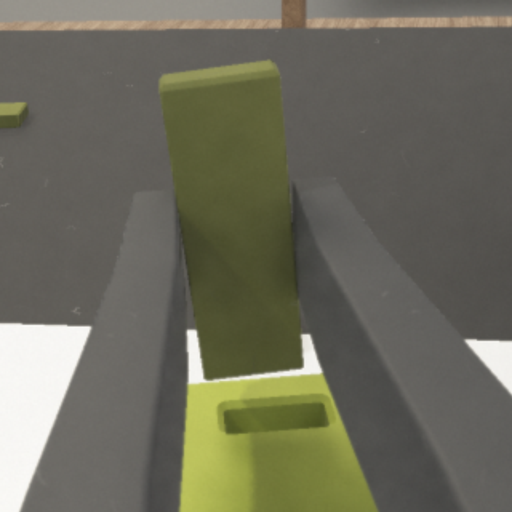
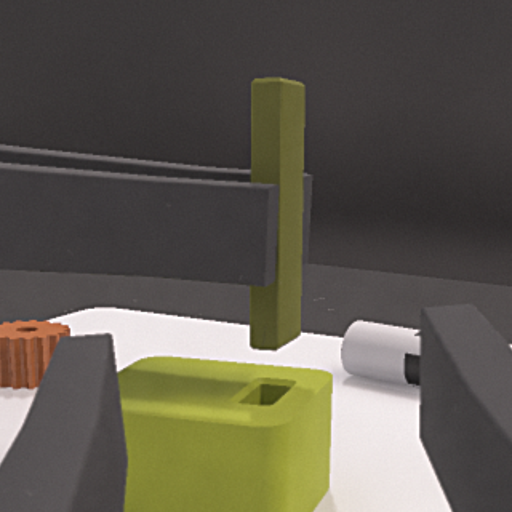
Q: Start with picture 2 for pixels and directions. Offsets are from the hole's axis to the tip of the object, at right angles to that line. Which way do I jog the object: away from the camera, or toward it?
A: toward

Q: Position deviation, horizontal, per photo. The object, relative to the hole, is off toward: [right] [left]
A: Right

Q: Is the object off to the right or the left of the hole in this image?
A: The right

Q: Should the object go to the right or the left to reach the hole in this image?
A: The left

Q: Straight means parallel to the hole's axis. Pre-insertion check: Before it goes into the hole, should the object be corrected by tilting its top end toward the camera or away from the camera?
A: Its top end should be tilted 3.4° toward the camera.

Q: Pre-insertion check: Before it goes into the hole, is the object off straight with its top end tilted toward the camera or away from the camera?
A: Its top end is tilted 3.4° away from the camera.

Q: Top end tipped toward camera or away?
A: away
